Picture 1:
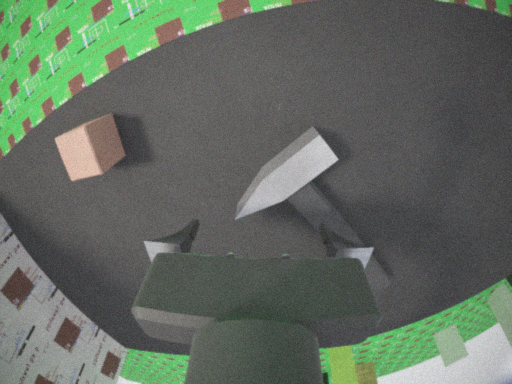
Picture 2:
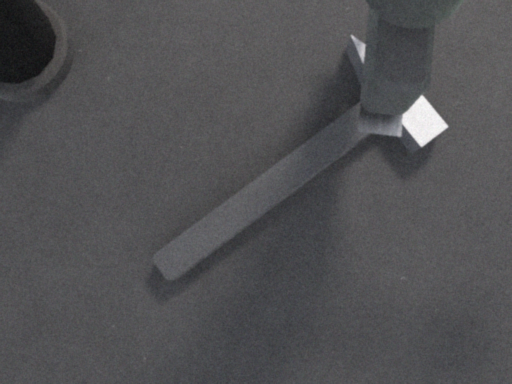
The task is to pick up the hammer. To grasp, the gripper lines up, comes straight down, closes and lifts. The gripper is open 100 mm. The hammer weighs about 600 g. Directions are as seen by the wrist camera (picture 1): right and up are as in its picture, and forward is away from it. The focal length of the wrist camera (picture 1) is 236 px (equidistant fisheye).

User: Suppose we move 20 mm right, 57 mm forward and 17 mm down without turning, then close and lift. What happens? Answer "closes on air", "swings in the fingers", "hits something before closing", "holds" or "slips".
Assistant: hits something before closing
